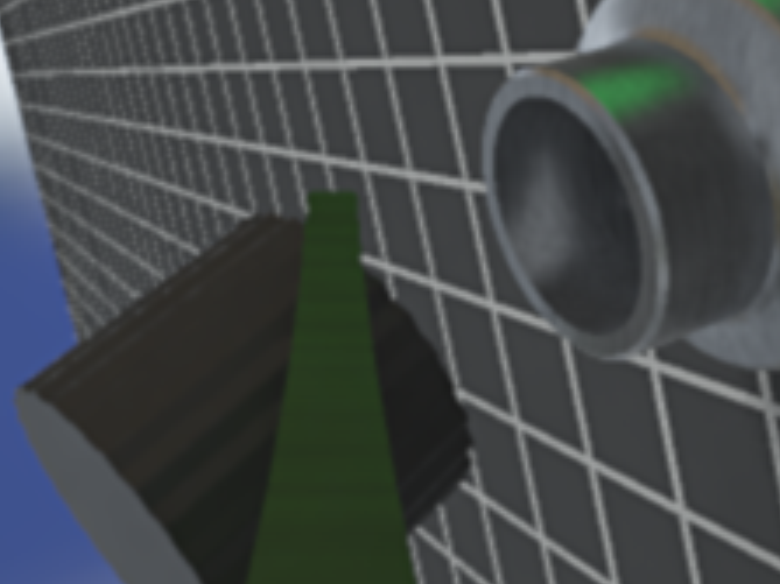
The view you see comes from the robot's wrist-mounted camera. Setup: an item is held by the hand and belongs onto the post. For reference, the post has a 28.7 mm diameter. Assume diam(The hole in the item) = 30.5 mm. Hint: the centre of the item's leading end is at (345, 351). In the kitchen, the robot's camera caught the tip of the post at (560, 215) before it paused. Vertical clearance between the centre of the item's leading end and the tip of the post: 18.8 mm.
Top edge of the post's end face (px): (509, 81)
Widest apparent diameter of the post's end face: 296 px
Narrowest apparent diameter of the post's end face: 149 px
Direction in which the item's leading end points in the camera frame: [0.71, -0.50, 0.50]
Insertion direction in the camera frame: [0.90, -0.24, 0.36]
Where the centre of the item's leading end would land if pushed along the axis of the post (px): (501, 295)
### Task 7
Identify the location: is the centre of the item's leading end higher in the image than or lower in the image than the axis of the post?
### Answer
Lower
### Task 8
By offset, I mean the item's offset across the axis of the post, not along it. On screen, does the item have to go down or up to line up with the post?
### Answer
Up
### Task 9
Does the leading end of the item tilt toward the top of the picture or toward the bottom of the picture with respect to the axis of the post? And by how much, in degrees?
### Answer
19.3° up
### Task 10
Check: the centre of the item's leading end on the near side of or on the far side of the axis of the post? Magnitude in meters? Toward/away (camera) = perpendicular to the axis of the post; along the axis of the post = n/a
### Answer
0.0177 m to the far side
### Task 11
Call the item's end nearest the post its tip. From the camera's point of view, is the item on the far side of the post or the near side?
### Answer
The far side
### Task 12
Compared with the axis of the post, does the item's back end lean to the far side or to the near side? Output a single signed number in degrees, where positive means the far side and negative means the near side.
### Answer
-6.4
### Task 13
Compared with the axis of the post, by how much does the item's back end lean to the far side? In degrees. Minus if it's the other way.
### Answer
-6.4
